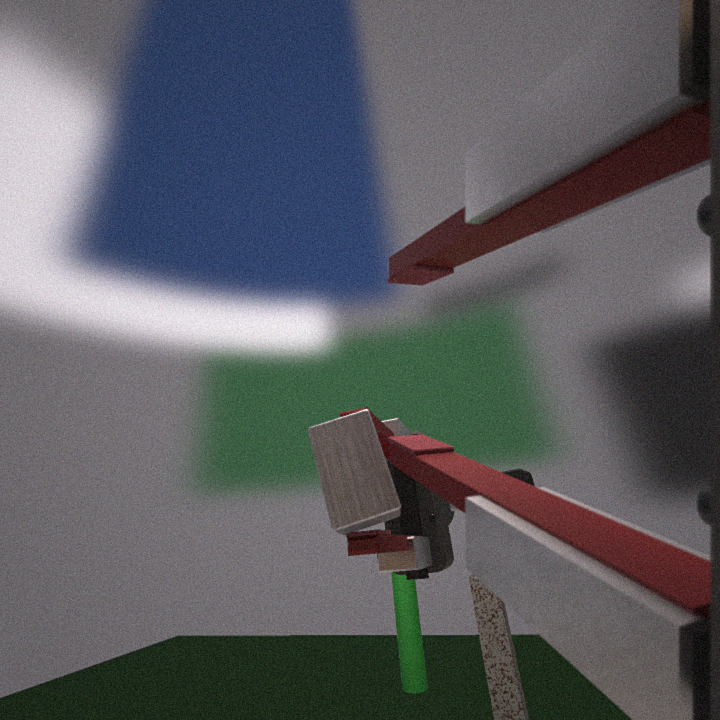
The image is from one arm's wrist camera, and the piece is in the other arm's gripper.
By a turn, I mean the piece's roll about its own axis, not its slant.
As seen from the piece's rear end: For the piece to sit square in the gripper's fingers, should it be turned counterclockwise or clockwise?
counterclockwise

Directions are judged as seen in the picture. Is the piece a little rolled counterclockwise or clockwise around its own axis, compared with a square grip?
counterclockwise
